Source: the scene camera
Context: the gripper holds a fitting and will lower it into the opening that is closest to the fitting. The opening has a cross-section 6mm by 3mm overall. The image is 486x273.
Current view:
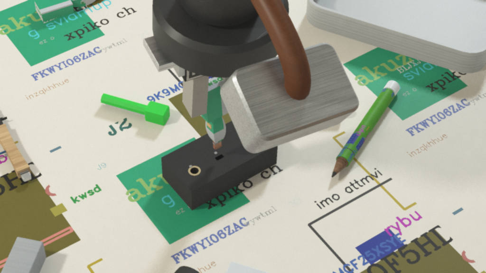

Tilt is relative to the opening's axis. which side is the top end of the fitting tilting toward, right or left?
left
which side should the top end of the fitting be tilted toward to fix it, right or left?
right
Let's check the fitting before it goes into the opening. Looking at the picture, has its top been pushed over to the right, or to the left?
Left
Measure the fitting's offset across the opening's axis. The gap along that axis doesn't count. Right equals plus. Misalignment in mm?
-1.3 mm
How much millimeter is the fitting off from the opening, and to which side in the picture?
1.3 mm to the left
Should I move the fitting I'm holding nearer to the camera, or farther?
I should move it nearer.
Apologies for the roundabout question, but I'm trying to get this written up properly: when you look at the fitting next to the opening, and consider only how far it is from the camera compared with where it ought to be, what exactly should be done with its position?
Move it closer to the camera
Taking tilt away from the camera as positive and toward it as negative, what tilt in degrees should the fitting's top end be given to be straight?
-4.4°
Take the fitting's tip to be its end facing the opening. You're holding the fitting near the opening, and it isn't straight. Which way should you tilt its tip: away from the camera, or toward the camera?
away
